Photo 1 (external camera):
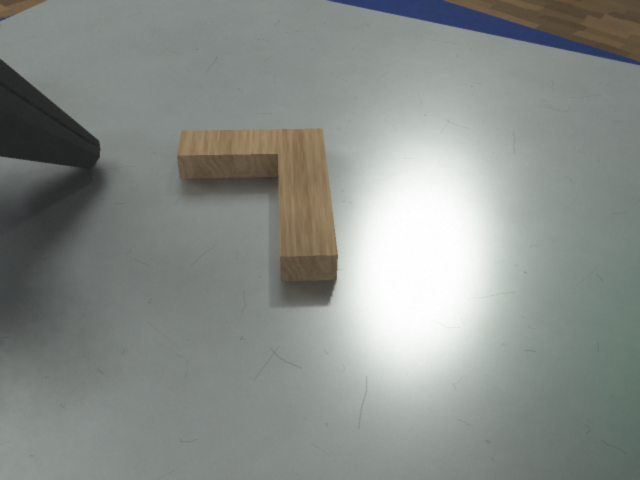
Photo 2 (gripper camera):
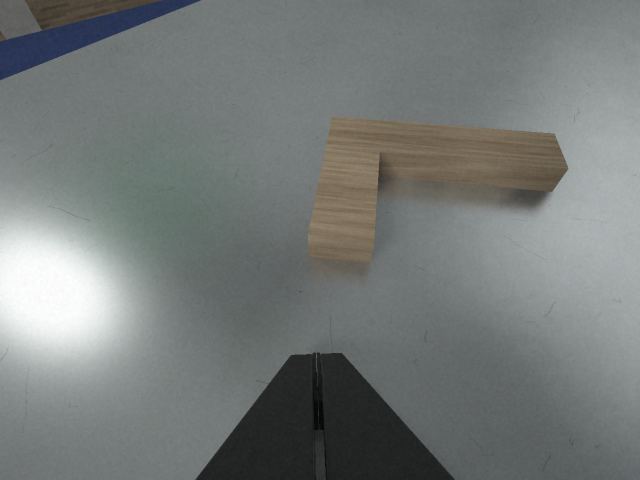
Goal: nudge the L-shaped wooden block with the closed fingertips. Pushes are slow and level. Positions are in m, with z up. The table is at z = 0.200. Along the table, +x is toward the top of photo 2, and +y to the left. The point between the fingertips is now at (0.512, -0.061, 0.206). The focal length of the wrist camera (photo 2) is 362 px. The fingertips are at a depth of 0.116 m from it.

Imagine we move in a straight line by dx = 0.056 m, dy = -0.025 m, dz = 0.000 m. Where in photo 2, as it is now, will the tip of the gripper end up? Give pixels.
(377, 228)

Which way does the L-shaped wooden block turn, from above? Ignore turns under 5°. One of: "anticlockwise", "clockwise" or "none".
none
